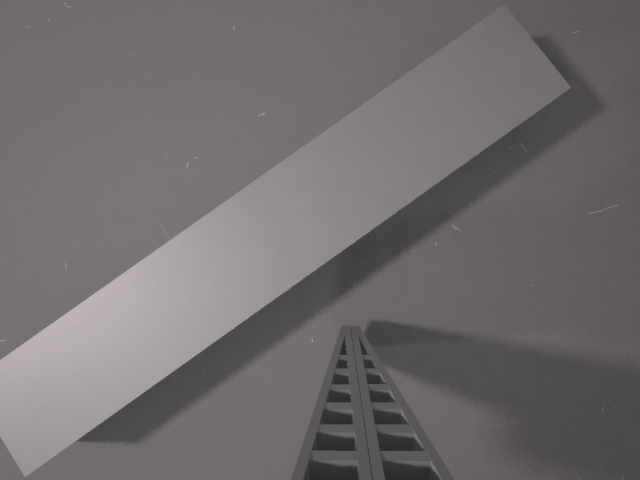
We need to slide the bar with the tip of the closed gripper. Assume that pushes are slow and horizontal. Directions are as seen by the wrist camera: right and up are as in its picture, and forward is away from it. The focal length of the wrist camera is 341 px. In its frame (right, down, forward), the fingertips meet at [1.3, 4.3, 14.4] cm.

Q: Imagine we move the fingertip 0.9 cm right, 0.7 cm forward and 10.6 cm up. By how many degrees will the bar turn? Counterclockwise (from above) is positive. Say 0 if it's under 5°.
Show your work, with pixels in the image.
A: The push goes from [350, 341] to [369, 96].
In the image, it goes mostly up.
The center of mass is at [276, 236].
The push's line passes right of the center of mass.
Pushing up, right of the center of mass, turns it counterclockwise.
Answer: 21

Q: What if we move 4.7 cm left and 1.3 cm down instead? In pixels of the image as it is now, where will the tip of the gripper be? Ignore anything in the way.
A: [237, 372]

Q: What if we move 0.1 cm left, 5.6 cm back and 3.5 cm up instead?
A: [366, 272]

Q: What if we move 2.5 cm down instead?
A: [350, 401]
